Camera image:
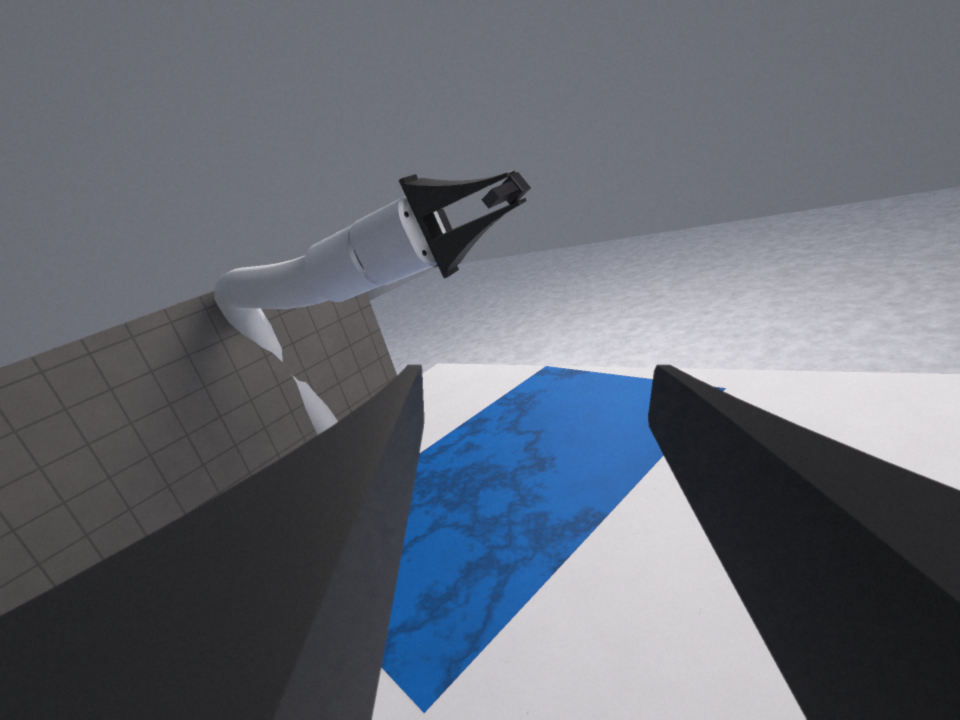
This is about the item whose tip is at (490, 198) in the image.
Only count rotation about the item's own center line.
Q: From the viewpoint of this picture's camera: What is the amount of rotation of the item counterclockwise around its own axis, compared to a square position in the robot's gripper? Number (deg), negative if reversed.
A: 19
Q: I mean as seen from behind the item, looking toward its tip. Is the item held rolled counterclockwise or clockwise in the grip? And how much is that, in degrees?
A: 19 degrees clockwise
